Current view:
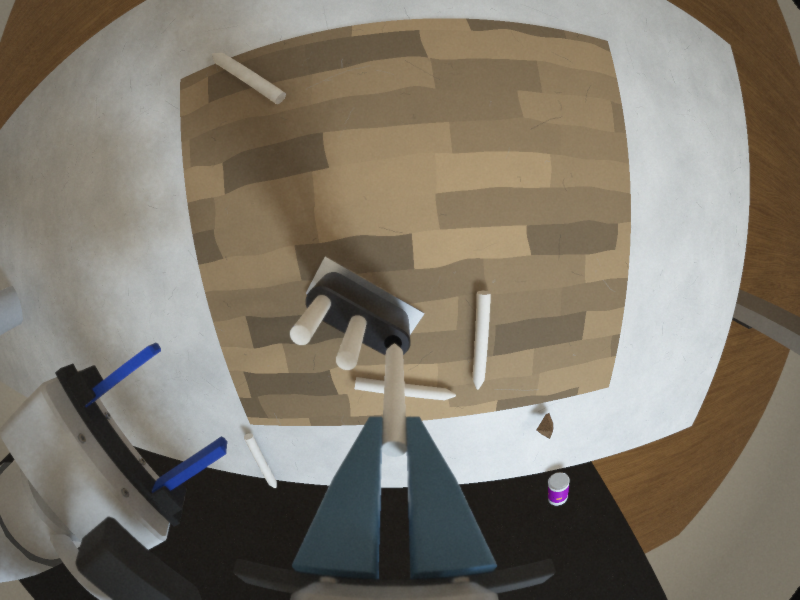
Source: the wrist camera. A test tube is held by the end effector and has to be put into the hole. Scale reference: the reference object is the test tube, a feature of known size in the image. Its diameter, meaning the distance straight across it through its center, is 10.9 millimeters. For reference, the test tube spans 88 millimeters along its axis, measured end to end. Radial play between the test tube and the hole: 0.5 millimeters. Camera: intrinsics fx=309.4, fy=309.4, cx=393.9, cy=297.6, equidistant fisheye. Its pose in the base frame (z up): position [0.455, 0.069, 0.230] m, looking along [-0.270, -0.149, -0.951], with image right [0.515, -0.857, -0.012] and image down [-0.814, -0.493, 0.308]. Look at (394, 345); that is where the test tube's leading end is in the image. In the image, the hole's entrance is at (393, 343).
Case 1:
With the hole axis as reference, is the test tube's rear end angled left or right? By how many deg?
right, 0.8°
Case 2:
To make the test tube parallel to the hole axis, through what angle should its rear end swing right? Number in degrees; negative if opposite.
-0.8
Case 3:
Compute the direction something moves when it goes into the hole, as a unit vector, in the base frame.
[0.00, 0.00, -1.00]
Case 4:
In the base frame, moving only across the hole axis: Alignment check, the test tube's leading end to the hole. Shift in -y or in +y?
+y
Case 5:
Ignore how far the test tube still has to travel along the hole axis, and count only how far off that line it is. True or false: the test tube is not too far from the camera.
False
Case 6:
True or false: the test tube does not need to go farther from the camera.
True
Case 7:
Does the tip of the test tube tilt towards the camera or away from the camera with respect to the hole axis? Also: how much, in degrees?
towards, 4.2°
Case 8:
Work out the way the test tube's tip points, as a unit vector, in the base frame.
[0.06, 0.05, -1.00]
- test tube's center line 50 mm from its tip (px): (394, 393)
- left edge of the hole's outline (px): (384, 342)
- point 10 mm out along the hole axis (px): (392, 350)
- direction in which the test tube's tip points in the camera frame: [0.00, -0.38, 0.93]
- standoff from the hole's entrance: 0.3 mm
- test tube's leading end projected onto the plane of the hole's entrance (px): (394, 345)
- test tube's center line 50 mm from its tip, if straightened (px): (393, 388)
